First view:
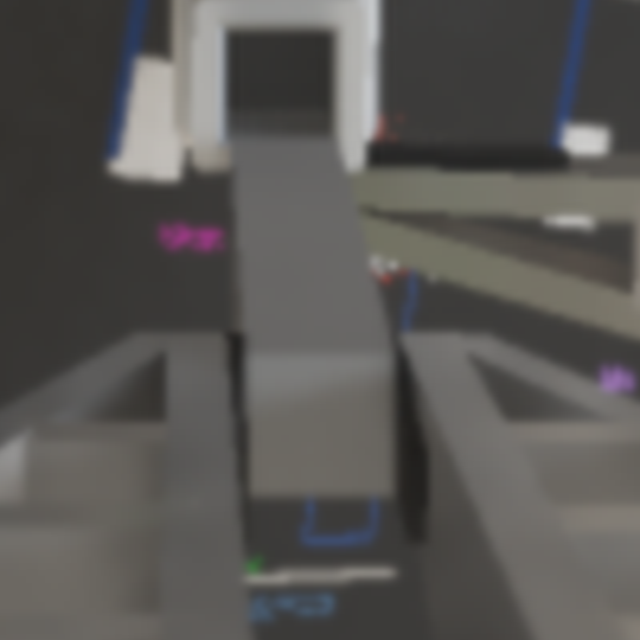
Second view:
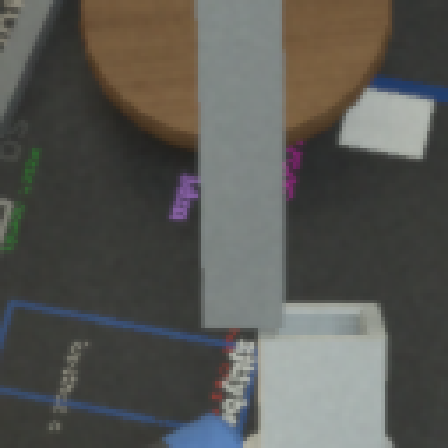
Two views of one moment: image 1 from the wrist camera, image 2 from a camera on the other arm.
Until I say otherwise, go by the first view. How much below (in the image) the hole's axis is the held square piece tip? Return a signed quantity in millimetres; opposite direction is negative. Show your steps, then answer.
Tip at (283, 191), hole at (279, 85)
Gap along the axis ≈ 0.7 mm
Pushed straight in, it lands at (283, 188)
Its miss has a component of 103.0 px toward the bottom of the picture
Scale that way ≈ 14.49 px/mm
Offset = 103.0 / 14.49 = 7.1 mm
=> 7.1
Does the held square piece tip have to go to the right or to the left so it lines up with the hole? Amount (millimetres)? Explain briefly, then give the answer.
Tip at (283, 191), hole at (279, 85)
Gap along the axis ≈ 0.7 mm
Pushed straight in, it lands at (283, 188)
Its miss has a component of 4.2 px to the right
Scale that way ≈ 14.74 px/mm
Offset = 4.2 / 14.74 = 0.3 mm
=> Left, 0.3 mm
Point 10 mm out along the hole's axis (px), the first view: (284, 112)
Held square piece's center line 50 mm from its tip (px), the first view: (314, 388)
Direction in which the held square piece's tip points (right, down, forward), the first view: [-0.01, -0.23, 0.97]
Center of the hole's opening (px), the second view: (319, 321)
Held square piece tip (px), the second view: (244, 315)
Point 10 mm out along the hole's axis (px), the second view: (320, 217)
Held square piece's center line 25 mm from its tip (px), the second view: (240, 45)
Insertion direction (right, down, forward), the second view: [0.01, 0.94, 0.34]
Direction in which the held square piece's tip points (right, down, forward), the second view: [0.01, 0.94, 0.34]
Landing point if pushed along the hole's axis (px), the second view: (244, 323)
